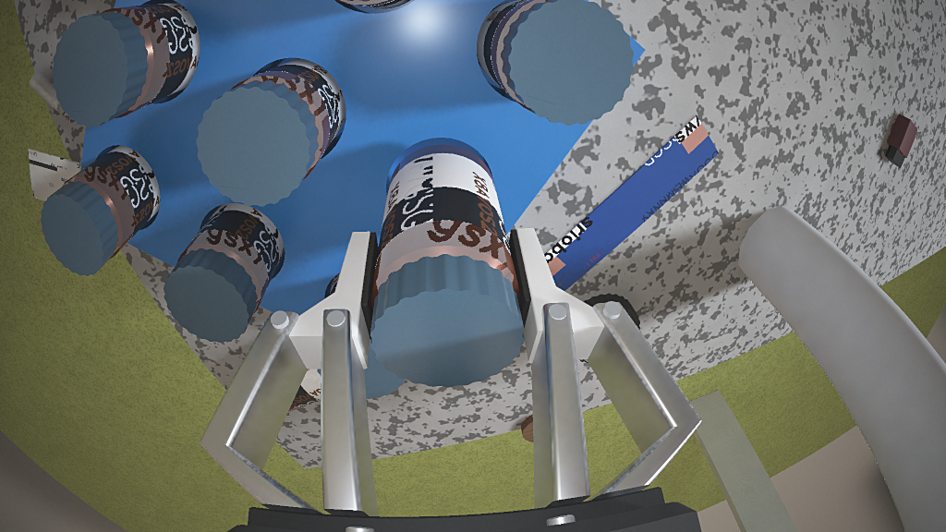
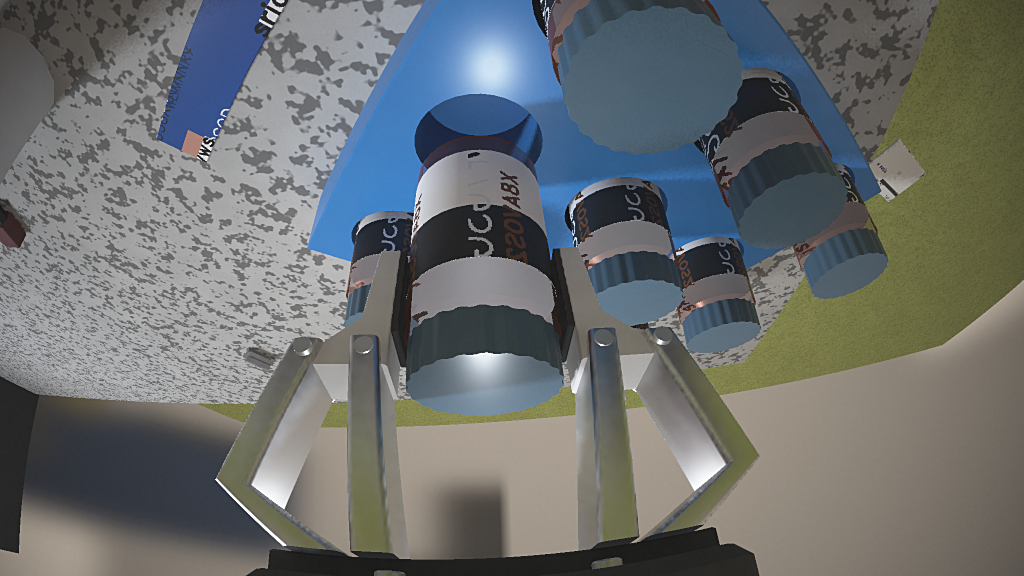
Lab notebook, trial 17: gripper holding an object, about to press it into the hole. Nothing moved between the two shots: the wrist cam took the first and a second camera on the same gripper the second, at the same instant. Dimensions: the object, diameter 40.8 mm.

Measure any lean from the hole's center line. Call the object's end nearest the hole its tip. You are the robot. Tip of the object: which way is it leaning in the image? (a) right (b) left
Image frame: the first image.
a

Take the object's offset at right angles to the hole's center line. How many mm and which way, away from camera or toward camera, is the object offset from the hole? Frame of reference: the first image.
5.0 mm toward the camera.

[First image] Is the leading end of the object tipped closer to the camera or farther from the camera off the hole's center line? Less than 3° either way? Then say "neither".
closer

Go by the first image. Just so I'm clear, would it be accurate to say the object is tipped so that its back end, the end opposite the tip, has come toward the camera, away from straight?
No
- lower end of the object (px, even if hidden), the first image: (441, 190)
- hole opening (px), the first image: (440, 189)
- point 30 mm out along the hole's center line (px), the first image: (443, 222)
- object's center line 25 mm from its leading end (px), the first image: (442, 226)
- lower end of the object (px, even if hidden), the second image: (477, 180)
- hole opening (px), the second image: (478, 145)
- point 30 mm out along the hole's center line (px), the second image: (476, 209)
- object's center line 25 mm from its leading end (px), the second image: (478, 233)
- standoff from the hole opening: 12.6 mm
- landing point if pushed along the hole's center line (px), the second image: (478, 155)
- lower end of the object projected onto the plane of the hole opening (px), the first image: (440, 178)

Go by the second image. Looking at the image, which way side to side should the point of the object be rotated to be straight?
Right

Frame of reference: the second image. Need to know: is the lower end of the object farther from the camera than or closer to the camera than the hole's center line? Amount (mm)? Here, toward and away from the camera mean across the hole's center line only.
5.0 mm farther

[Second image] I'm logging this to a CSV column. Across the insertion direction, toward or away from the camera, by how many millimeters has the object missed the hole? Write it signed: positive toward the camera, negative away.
-5.0

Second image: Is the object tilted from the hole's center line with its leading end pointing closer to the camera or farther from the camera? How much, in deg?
6° farther

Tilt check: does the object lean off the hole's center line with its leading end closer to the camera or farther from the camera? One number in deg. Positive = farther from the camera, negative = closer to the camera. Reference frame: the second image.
6
